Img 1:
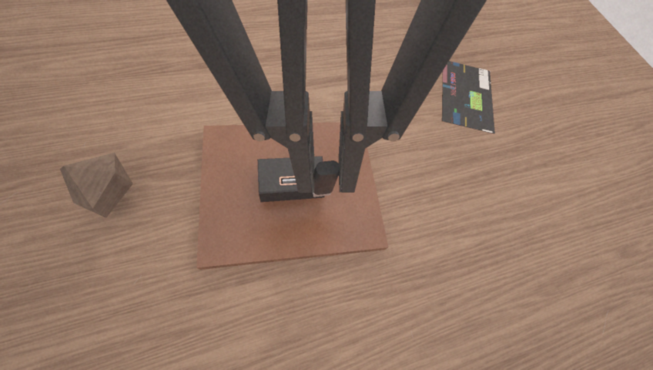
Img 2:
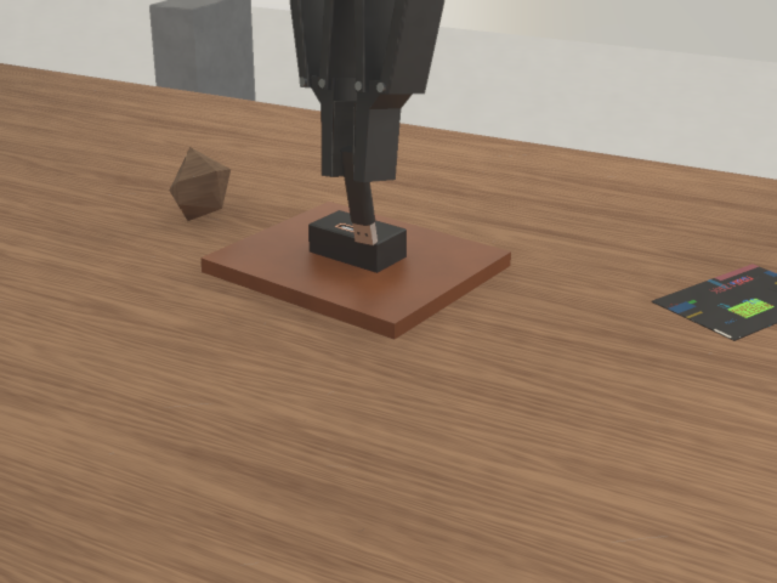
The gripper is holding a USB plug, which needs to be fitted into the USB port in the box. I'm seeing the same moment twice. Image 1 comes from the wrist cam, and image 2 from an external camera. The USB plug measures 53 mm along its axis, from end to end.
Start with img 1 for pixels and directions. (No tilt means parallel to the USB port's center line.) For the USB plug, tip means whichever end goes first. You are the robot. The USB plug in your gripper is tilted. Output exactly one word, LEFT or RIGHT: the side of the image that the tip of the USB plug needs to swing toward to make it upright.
LEFT
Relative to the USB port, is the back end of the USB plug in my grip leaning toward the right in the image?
No
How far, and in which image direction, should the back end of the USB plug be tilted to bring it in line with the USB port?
2° to the right
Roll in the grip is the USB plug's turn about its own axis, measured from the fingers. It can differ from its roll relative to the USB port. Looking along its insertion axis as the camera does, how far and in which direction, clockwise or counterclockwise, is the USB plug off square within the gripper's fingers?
It's 8° counterclockwise off square in the fingers.
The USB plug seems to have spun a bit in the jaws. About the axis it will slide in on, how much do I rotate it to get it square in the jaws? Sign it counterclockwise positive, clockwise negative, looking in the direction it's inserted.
-8°
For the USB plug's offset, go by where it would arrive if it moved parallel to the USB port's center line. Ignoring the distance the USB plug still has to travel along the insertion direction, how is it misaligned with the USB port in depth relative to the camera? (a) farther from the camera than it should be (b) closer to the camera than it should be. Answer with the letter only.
b
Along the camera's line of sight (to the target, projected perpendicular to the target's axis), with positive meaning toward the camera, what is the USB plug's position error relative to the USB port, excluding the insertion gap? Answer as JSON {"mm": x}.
{"mm": 6.2}
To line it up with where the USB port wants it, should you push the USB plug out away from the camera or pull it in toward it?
Push out
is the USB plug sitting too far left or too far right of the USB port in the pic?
too far right
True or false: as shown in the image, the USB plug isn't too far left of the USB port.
True
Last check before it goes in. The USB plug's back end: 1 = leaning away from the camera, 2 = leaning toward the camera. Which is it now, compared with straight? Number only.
2
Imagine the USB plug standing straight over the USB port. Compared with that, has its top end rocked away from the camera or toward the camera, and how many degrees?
Toward the camera, 9 degrees.
